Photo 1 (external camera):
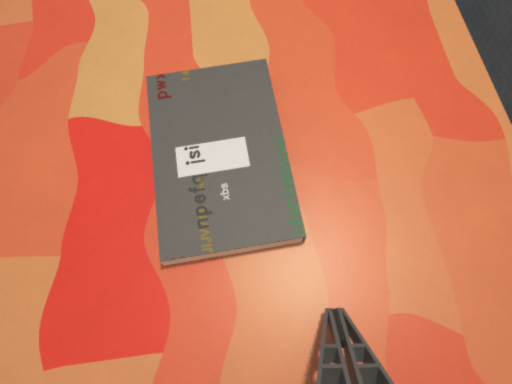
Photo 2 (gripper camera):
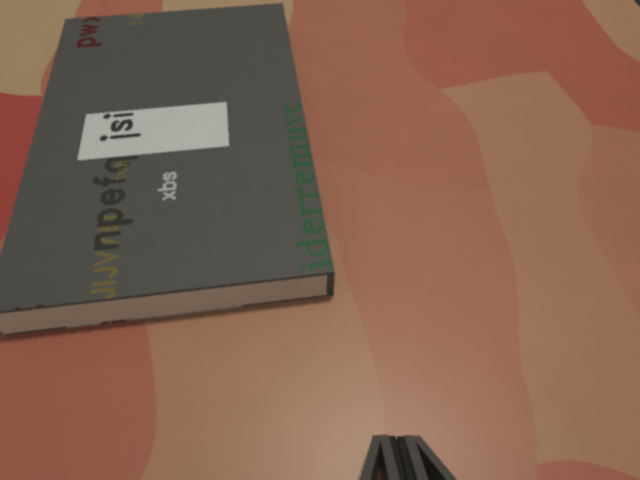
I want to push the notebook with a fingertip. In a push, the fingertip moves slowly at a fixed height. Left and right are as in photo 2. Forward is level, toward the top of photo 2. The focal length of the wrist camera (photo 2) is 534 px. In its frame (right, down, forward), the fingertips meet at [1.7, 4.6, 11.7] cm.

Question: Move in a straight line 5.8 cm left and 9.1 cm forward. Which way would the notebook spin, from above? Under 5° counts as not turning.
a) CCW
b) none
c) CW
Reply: b
